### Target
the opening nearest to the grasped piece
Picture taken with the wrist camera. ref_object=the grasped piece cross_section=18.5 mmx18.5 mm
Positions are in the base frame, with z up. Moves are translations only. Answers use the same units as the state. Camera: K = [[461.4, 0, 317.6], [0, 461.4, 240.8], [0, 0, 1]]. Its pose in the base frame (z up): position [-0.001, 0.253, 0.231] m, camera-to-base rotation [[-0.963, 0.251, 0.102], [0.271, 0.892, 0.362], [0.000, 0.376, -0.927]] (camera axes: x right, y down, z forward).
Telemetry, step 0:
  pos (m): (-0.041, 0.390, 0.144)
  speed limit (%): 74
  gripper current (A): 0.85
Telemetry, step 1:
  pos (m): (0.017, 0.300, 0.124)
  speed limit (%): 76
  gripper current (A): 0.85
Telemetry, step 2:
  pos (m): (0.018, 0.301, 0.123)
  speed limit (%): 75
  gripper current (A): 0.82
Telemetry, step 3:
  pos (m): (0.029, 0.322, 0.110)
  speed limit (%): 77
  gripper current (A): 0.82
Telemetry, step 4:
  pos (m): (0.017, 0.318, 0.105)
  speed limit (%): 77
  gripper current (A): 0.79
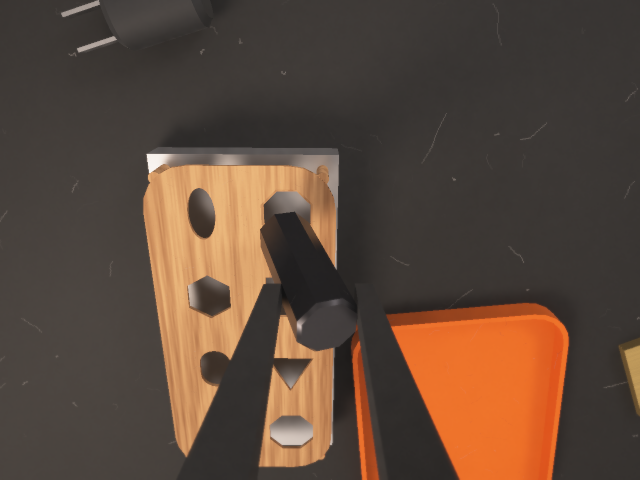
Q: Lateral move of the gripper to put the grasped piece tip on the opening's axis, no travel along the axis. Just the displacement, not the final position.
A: (-0.001, -0.002, 0.000)
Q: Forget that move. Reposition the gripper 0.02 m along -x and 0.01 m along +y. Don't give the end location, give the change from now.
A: (-0.020, 0.010, 0.000)
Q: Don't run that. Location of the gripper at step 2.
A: (0.018, 0.301, 0.123)
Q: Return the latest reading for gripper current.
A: 0.79 A
